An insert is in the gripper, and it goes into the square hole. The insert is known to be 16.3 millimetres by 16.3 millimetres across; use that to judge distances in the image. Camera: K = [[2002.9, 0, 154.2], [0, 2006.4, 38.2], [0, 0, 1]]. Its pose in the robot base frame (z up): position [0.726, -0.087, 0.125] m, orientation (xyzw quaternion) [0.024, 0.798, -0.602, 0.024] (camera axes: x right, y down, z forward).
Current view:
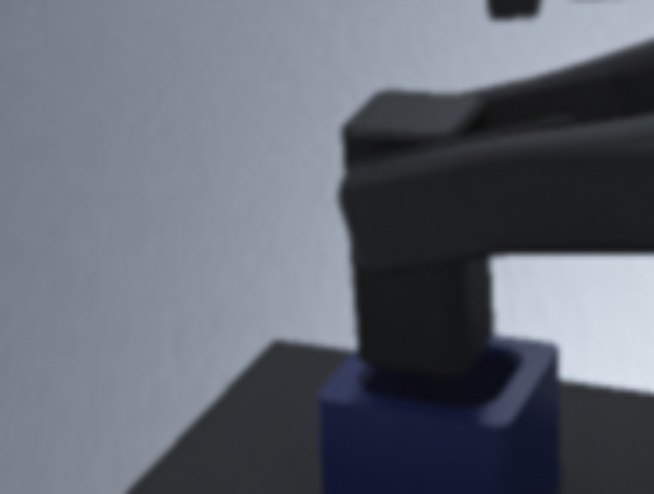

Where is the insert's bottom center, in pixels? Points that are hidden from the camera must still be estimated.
(426, 348)
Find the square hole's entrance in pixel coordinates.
(440, 370)
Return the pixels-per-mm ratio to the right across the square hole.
7.3
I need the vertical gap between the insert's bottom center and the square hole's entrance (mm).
3.0
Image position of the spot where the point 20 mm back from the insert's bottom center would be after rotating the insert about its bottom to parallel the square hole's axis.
(422, 213)
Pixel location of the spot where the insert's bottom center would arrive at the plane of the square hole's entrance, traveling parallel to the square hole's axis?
(427, 368)
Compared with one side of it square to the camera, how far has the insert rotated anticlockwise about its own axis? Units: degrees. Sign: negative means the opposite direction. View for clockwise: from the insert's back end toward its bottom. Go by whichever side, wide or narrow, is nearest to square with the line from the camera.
-20.2
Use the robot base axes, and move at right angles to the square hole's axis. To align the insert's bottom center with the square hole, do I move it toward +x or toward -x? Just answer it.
-x
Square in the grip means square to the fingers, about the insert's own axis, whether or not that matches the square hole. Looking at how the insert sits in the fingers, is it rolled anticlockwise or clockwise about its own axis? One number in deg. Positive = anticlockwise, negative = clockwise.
0.0
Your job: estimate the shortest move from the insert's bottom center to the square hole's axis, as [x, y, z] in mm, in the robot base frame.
[-1.7, 0.9, 0.0]
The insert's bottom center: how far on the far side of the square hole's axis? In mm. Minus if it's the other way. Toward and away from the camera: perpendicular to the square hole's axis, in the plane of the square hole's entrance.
0.6
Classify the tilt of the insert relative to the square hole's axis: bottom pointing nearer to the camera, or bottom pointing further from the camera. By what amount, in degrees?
2.5° further
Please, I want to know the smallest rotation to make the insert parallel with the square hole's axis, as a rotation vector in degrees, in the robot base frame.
[2, -2, 0]
